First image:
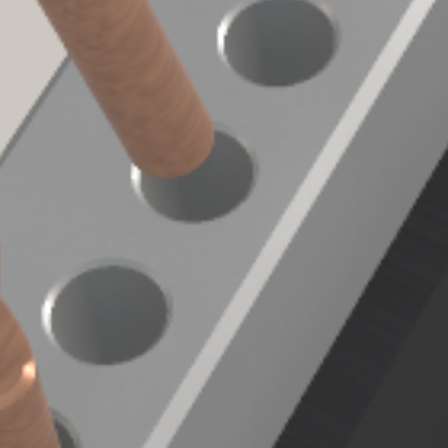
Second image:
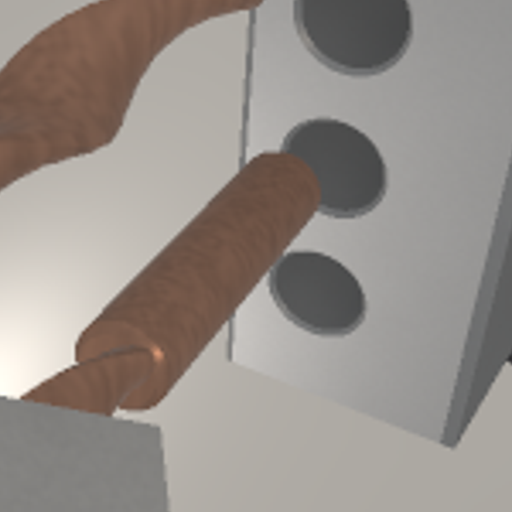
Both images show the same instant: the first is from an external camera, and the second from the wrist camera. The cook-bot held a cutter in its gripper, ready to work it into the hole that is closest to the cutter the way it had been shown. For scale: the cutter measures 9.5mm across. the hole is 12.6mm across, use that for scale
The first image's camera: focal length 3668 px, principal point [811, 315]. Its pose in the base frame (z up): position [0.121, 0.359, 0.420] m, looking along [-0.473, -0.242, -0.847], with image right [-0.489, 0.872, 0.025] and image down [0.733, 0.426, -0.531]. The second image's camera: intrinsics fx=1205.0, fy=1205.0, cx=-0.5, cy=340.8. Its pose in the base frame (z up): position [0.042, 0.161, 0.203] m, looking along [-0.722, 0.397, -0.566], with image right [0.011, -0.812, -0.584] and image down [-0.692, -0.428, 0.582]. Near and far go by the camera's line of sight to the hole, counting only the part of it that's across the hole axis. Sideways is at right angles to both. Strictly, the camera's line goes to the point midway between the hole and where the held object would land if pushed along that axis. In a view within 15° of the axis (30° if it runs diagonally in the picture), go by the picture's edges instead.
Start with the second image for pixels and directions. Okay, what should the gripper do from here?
Tilt the cutter's rear end 10.1° to the far side, pivoting on its leading end. Shift the cutter 3.0 mm right and 3.2 mm to the far side. Then push it straight in.
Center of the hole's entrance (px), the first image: [195, 171]
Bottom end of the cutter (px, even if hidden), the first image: [173, 143]
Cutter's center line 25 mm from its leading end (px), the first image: [107, 25]
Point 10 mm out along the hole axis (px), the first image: [184, 119]
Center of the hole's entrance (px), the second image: [332, 169]
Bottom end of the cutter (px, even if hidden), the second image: [282, 187]
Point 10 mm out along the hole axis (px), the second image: [295, 212]
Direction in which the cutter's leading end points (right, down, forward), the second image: [0.52, -0.49, 0.70]
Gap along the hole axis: 11.7 mm
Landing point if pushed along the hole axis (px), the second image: [326, 137]
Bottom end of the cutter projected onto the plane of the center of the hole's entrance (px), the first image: [186, 204]
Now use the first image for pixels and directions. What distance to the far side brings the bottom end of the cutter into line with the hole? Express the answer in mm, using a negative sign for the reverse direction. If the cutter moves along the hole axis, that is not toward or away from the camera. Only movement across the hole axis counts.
4.1
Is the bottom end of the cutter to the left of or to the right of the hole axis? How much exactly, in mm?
Left, 1.7 mm
